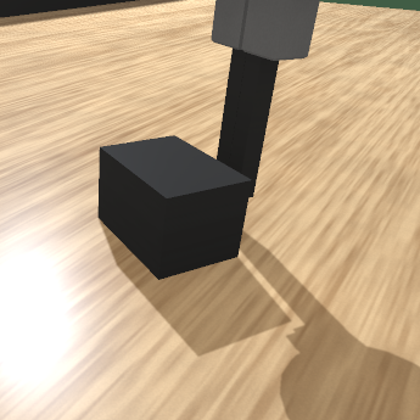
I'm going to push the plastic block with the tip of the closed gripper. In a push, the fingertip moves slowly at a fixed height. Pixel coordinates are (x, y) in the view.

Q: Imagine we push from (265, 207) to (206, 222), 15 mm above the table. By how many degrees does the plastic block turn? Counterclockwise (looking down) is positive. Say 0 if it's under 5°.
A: -19
